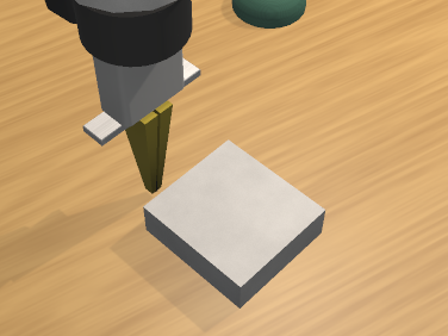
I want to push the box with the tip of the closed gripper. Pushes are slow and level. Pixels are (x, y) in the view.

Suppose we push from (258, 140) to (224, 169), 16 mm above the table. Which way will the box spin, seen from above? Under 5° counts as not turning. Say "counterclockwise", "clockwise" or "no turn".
counterclockwise
